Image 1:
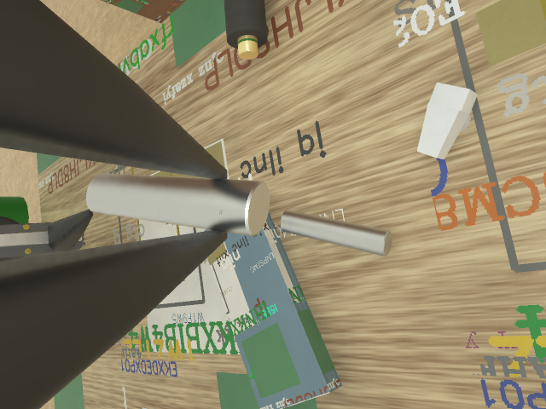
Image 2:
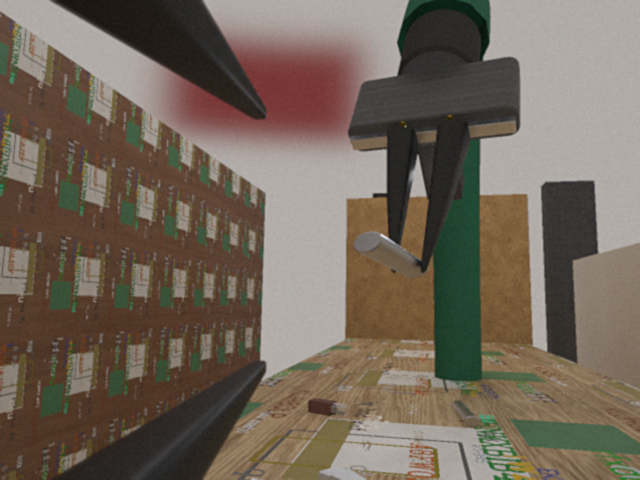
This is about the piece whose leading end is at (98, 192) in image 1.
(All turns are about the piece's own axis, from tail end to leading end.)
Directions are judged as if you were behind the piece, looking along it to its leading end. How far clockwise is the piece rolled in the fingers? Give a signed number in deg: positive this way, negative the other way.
15

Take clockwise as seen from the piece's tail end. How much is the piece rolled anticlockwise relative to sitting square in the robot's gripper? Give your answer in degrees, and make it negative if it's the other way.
-15

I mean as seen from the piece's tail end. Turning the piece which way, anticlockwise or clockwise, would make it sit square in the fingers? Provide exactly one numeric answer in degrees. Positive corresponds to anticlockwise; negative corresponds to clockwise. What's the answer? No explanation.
15

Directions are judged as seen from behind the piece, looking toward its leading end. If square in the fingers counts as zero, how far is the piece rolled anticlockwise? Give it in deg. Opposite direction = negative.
-15
